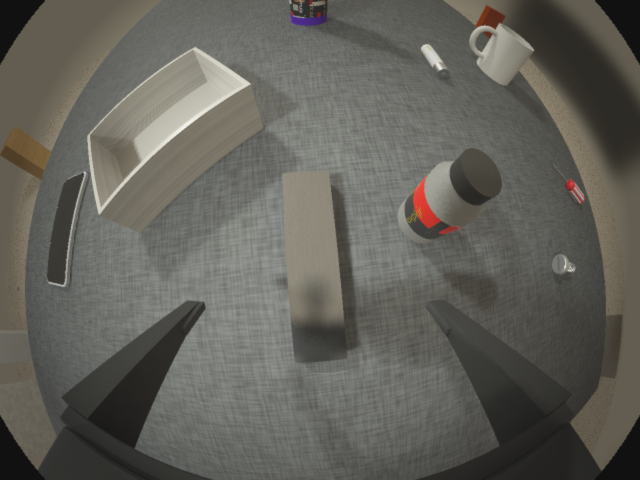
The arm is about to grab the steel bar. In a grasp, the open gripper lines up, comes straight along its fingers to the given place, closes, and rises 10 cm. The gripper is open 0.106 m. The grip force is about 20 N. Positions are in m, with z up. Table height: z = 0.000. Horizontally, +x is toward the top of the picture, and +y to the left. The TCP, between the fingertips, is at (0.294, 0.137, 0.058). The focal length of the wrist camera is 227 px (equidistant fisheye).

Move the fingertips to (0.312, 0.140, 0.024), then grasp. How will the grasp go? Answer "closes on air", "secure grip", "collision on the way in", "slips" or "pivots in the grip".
closes on air

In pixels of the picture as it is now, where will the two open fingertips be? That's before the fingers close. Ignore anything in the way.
(226, 273) and (395, 273)

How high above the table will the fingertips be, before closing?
0.024 m
